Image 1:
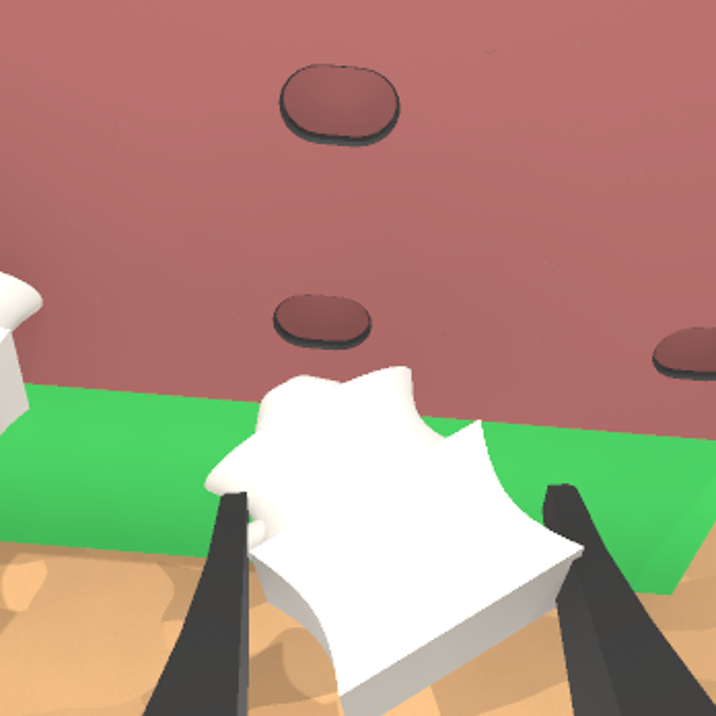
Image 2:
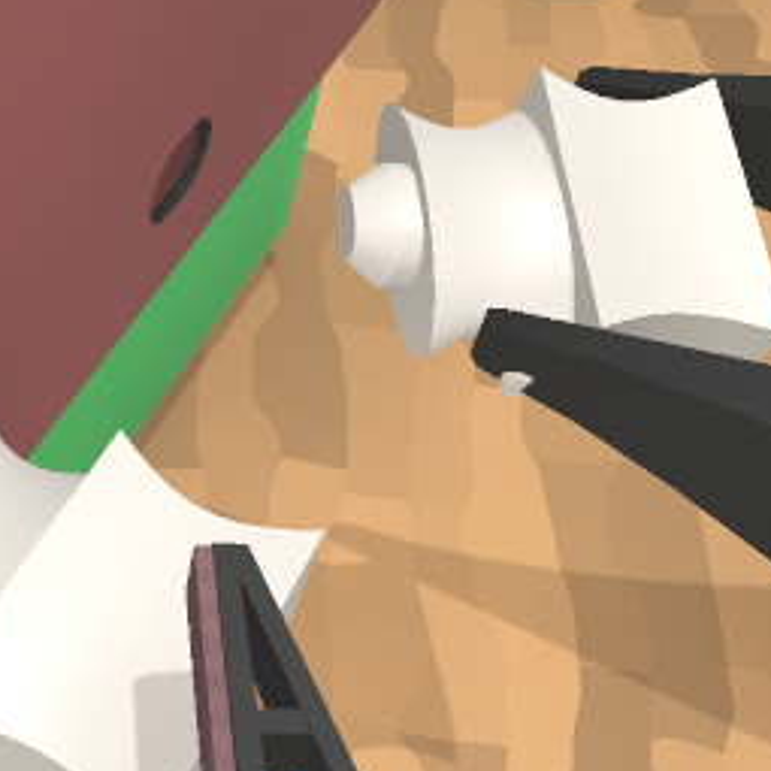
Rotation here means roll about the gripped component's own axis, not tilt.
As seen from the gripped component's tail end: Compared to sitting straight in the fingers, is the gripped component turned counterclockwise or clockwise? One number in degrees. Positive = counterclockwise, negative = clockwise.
6
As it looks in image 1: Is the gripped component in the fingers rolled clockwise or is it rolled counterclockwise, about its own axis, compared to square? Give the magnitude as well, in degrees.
Counterclockwise, 6°
